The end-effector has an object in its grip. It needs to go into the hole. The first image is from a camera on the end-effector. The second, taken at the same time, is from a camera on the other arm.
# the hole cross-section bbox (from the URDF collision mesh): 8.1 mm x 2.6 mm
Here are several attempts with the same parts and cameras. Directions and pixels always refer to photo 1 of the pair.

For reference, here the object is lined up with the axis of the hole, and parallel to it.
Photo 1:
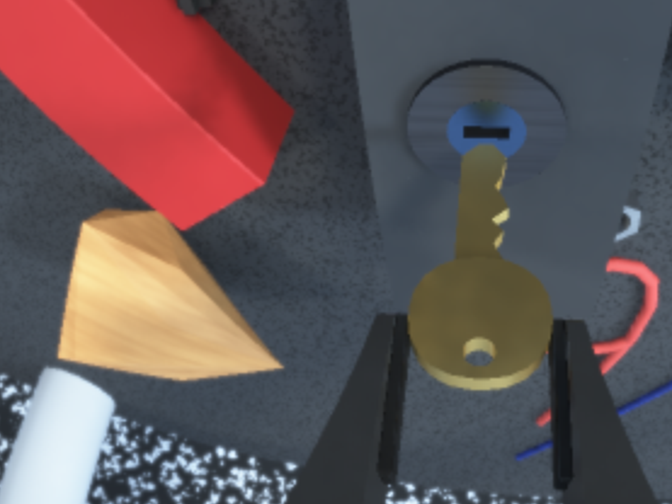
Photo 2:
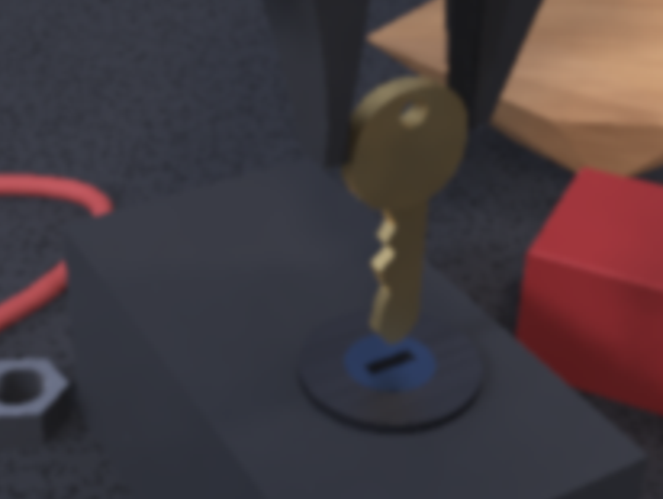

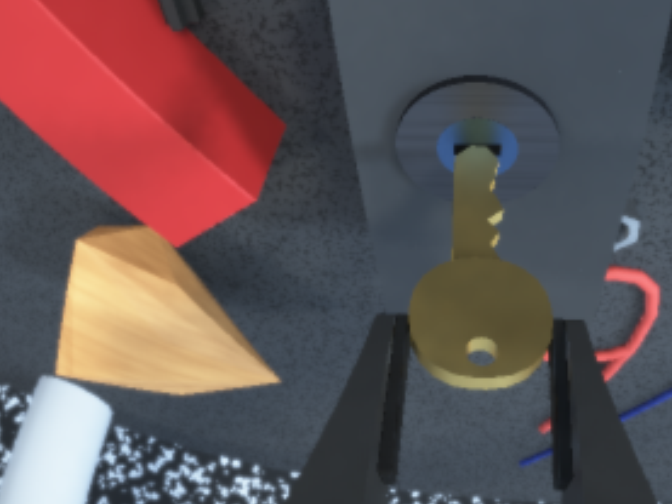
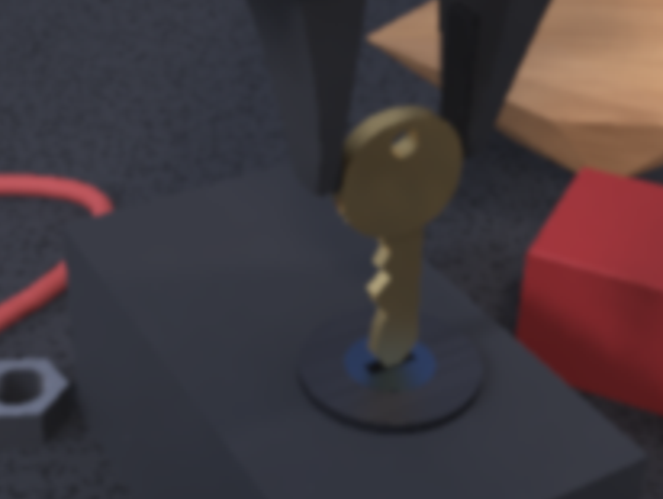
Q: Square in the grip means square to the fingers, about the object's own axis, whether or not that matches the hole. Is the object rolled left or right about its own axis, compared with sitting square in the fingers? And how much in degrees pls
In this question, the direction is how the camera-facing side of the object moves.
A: Right, 3.4 deg
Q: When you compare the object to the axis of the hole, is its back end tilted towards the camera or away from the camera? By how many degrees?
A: Towards, 0.7 deg
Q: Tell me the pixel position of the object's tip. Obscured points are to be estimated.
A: (477, 151)
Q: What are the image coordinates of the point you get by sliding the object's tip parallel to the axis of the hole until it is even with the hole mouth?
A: (477, 149)

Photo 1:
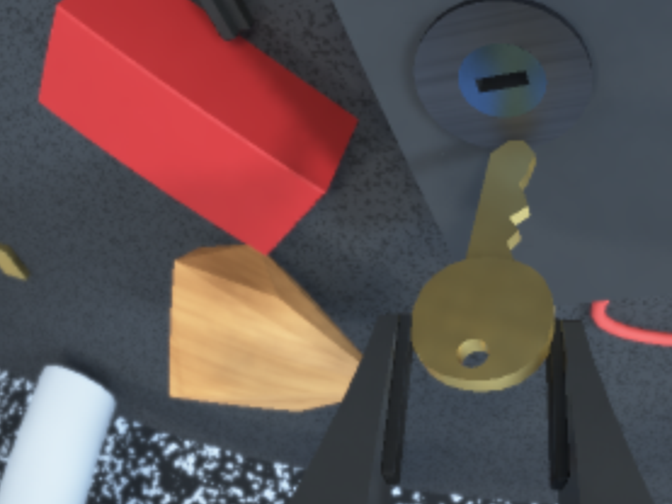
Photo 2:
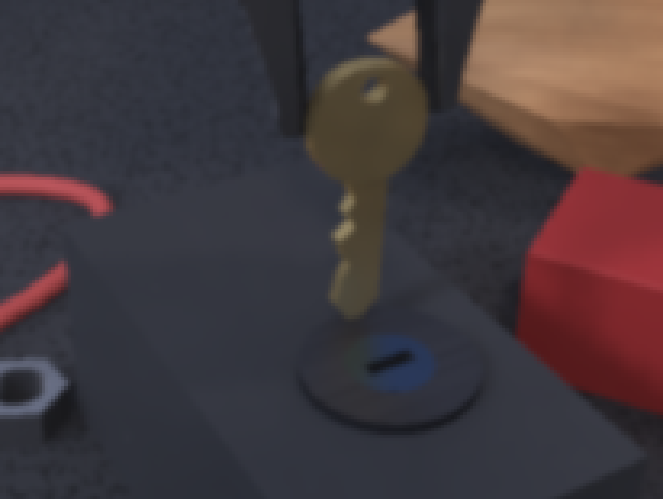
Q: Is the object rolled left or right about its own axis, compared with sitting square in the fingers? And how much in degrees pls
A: Left, 11.6 deg
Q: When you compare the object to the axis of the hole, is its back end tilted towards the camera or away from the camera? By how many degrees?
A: Away, 4.0 deg
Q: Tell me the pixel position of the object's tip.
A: (517, 145)
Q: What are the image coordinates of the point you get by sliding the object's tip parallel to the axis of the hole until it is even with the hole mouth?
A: (517, 142)

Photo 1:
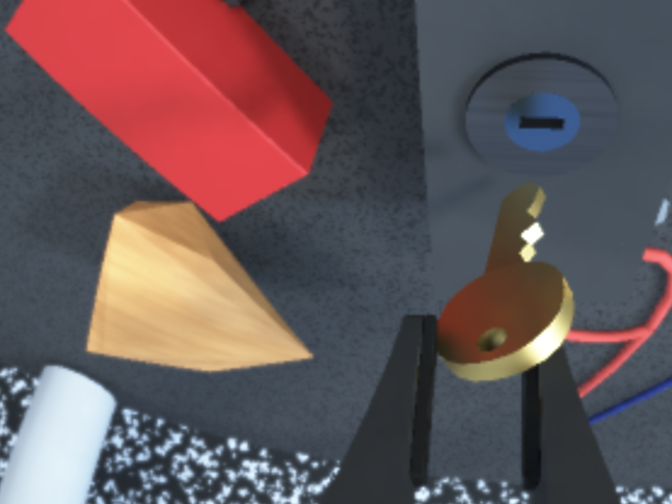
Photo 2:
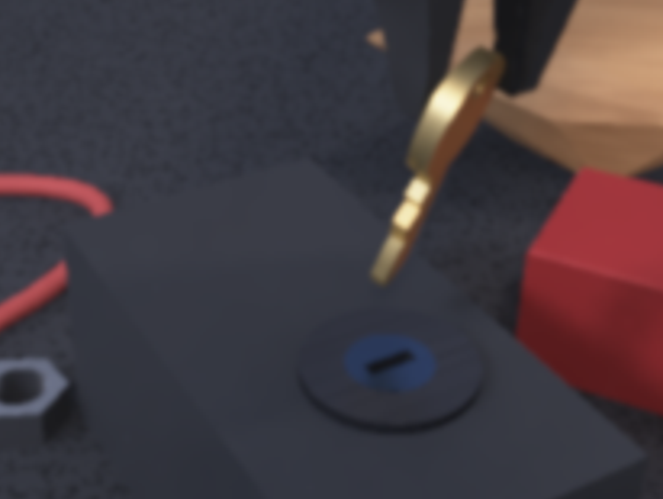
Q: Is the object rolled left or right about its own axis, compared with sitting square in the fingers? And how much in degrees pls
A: Left, 28.0 deg
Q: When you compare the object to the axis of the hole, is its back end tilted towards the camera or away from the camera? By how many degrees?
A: Towards, 16.3 deg
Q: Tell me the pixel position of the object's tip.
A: (526, 189)
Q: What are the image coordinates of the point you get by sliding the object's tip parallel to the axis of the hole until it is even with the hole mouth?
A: (525, 151)

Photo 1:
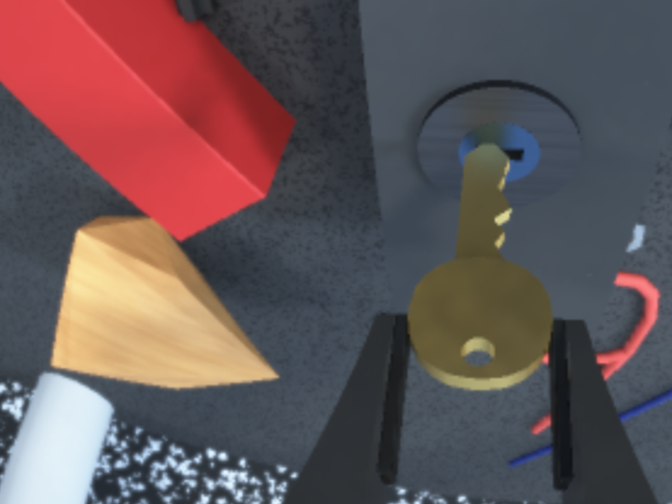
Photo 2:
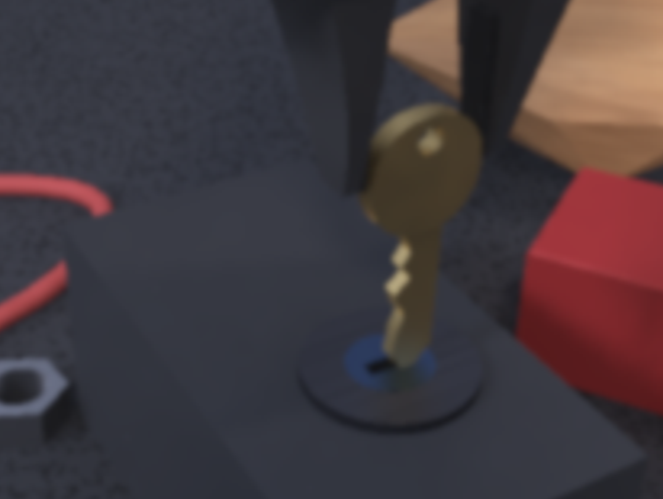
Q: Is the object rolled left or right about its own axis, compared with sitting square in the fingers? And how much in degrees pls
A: 0.0 deg
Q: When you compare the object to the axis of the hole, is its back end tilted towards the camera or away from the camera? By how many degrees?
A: 0.0 deg
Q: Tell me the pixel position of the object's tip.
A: (489, 149)
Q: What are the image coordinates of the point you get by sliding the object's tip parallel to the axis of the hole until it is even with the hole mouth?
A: (489, 148)
